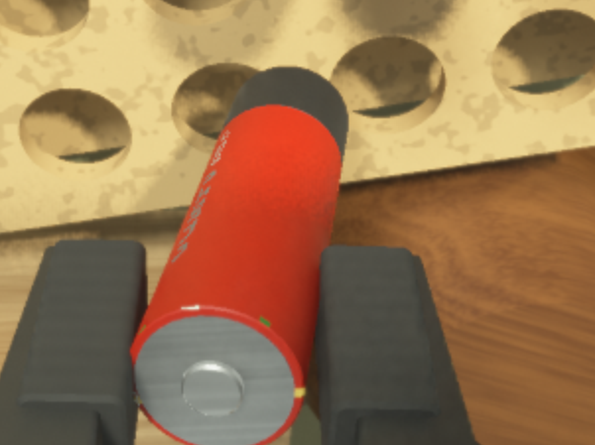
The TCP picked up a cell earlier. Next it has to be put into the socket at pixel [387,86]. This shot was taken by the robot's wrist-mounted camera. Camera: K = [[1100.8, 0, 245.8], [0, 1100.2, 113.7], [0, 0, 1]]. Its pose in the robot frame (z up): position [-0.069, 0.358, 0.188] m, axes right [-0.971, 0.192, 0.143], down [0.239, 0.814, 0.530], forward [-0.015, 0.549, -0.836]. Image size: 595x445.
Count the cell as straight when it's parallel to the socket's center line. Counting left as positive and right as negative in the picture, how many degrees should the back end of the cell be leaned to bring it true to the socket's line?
-7°
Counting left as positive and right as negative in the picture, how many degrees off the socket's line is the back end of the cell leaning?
7°
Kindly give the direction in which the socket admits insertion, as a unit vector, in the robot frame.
[-0.16, 0.00, -0.99]
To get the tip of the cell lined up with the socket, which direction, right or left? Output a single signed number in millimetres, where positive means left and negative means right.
-15.7
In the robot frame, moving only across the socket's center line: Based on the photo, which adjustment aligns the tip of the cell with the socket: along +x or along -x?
-x
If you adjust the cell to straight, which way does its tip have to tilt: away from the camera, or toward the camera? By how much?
Toward the camera, 11 degrees
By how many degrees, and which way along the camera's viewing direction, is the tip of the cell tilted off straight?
11° away from the camera
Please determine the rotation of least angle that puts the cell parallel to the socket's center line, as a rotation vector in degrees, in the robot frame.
[-11, -6, 2]
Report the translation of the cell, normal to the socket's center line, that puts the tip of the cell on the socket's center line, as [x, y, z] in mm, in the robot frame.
[-15.4, 2.6, 2.4]
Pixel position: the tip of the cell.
(290, 119)
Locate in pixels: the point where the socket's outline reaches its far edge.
(390, 134)
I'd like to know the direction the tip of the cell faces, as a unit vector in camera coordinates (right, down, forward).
[0.15, -0.41, 0.90]
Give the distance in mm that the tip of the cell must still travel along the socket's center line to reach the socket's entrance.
8.9 mm
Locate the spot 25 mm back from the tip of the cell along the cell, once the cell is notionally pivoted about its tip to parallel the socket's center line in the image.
(294, 223)
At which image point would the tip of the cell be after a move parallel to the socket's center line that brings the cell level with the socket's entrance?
(288, 88)
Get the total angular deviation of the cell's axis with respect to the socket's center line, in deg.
13
